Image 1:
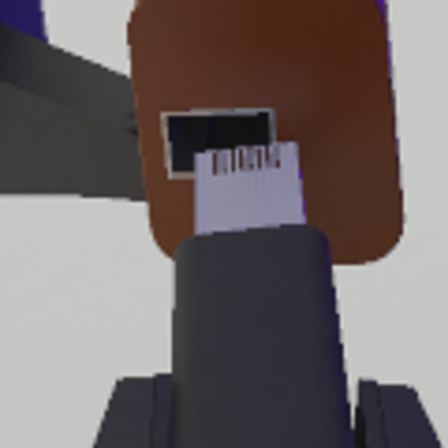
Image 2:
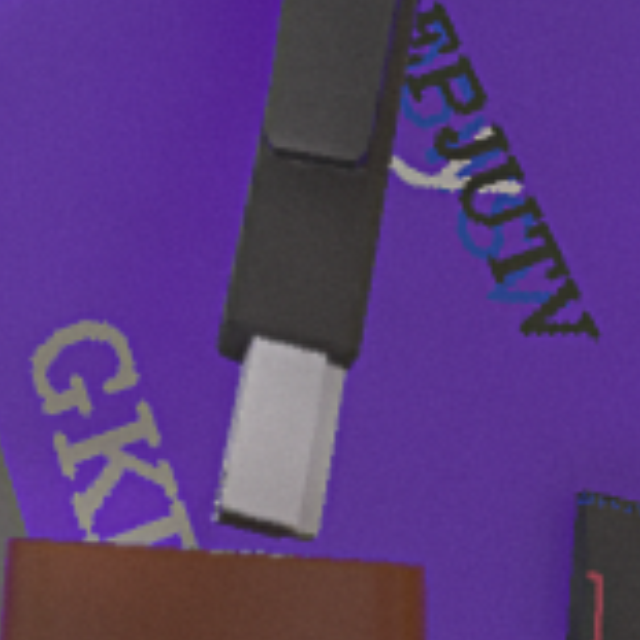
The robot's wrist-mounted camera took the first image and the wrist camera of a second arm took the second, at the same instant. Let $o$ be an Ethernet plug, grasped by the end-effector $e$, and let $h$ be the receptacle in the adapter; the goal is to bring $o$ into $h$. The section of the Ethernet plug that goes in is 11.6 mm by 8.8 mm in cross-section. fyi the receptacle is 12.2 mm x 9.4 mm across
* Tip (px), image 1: [248, 169]
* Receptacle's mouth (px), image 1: [220, 143]
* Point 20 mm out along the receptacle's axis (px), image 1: [202, 251]
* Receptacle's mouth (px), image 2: [230, 551]
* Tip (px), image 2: [252, 525]
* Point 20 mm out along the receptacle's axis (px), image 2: [236, 314]
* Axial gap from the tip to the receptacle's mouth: 2 mm
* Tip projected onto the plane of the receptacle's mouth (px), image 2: [252, 552]
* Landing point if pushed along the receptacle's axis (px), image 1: [250, 158]
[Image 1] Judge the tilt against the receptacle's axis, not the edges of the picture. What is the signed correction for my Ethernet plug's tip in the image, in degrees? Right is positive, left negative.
7°
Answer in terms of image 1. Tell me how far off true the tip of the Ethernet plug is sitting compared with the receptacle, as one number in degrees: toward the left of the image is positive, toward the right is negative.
7°
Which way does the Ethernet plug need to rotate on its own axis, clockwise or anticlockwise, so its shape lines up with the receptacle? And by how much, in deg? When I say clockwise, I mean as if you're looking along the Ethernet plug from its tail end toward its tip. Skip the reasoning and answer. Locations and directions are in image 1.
Clockwise, 1°
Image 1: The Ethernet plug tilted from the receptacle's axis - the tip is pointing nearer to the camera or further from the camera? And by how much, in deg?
Nearer, 9°
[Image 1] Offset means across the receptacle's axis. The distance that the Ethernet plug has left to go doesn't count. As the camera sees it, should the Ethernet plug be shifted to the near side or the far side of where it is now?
the near side
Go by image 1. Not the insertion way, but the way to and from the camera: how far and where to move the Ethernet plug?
1 mm closer to the camera
